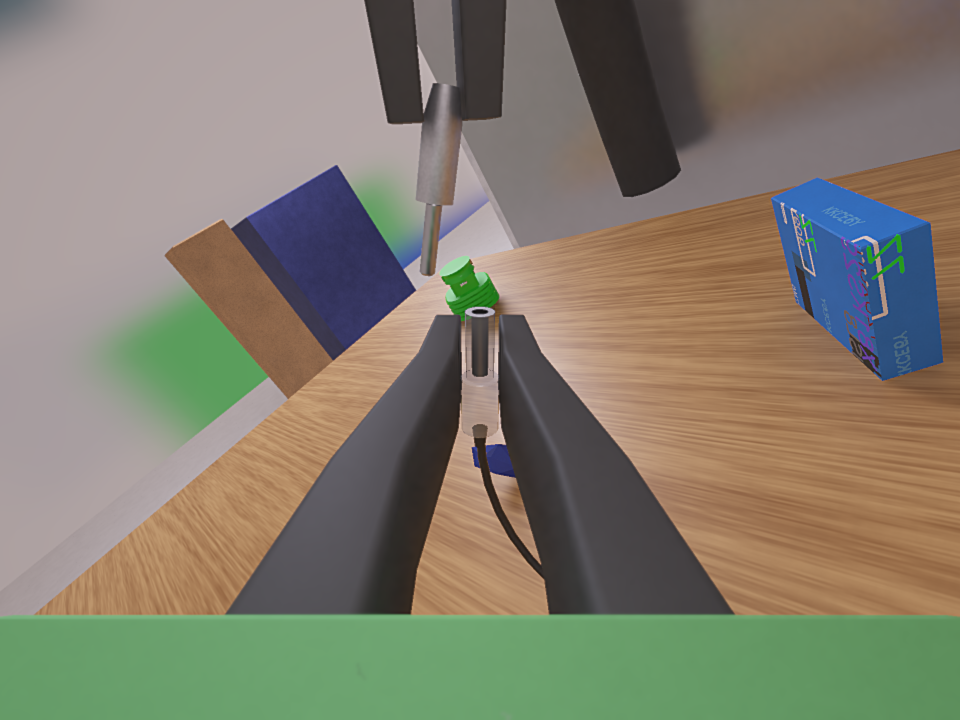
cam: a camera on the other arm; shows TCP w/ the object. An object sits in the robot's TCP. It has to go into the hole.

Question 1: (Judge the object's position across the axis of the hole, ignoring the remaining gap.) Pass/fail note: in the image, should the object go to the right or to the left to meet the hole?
To the right
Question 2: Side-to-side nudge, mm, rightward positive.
13.4 mm
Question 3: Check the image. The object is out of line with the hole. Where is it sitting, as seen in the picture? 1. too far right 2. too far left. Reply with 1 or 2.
2
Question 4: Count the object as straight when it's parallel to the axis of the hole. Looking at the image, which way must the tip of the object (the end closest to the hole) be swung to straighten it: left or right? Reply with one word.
right
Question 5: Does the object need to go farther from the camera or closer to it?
Closer to the camera, by 2.5 mm.
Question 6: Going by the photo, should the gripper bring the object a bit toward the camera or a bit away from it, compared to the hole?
A bit toward the camera, 2.5 mm.
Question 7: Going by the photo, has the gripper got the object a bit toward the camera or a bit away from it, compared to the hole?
A bit away from the camera, 2.5 mm.
